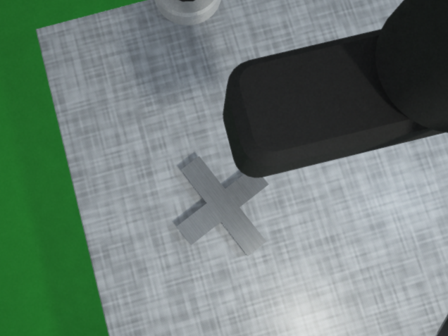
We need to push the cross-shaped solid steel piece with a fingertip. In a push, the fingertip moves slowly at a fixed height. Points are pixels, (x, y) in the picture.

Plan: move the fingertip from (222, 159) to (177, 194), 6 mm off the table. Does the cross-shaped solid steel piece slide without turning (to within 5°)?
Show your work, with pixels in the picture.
In the picture, it goes mostly left.
The center of mass is at (222, 205).
The push's line passes above the center of mass.
Pushing left, above the center of mass, turns it counterclockwise.
Answer: No.
